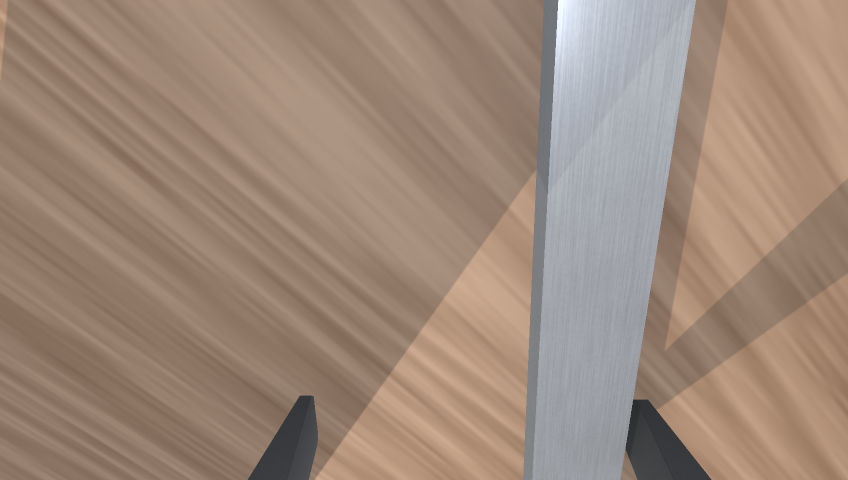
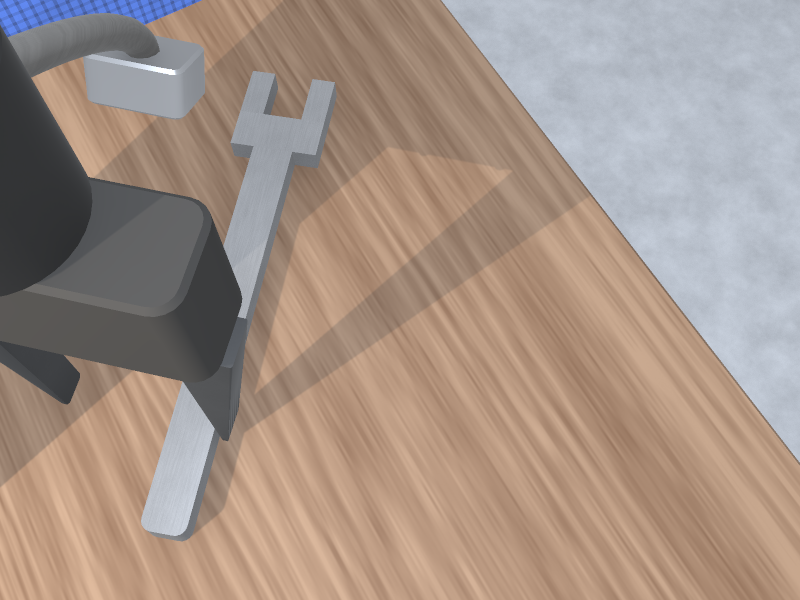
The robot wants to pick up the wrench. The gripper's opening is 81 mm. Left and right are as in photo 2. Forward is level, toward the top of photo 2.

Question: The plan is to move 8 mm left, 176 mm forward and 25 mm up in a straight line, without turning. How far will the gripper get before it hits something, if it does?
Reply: About 15 mm
